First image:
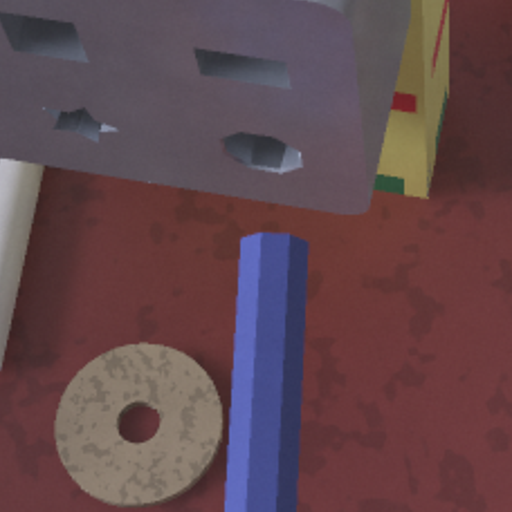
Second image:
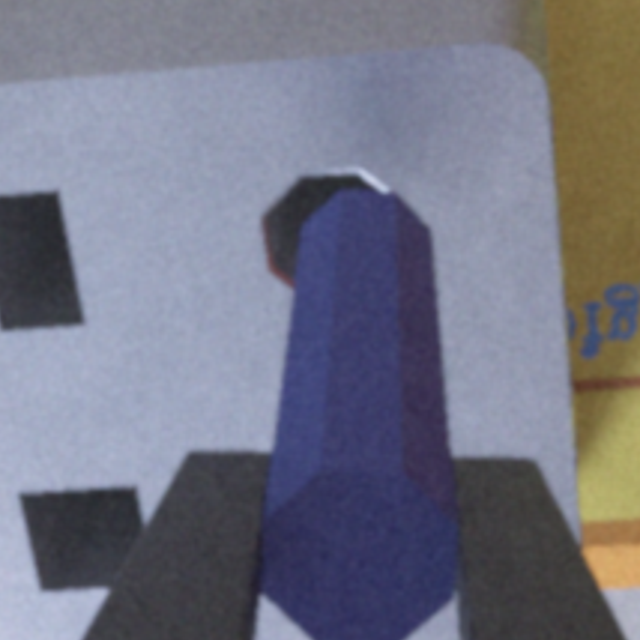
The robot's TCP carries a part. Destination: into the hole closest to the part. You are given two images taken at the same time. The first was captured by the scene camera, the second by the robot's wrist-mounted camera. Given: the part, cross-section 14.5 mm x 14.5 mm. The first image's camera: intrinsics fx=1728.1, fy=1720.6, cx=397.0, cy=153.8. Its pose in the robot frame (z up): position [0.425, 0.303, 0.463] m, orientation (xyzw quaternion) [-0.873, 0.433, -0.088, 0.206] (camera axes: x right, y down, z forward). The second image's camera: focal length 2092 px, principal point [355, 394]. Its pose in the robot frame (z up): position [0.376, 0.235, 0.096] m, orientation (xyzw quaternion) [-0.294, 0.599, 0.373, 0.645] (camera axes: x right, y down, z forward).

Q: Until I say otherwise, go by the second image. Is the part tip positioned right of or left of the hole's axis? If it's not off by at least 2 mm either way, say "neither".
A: right
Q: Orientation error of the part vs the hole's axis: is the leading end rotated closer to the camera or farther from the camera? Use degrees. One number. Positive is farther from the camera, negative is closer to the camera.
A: 10.1
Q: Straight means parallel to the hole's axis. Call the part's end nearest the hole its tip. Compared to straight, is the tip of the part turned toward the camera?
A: No
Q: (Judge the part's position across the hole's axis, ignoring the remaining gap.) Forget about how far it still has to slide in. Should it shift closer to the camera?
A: No
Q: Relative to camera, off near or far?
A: Near
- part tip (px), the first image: [274, 244]
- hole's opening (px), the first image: [261, 152]
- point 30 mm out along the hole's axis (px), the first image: [229, 278]
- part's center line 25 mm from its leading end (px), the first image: [268, 356]
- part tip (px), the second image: [366, 253]
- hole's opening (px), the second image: [336, 238]
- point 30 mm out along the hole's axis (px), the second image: [317, 358]
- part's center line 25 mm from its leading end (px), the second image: [364, 323]
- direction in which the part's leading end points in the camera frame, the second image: [0.01, -0.34, 0.94]
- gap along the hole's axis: 18.5 mm
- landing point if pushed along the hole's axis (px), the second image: [375, 185]
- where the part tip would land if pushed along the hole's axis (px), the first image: [292, 168]
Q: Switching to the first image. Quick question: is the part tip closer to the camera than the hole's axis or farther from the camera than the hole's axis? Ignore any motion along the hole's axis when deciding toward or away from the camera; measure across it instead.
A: farther
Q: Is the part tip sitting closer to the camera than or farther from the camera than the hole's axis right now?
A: farther
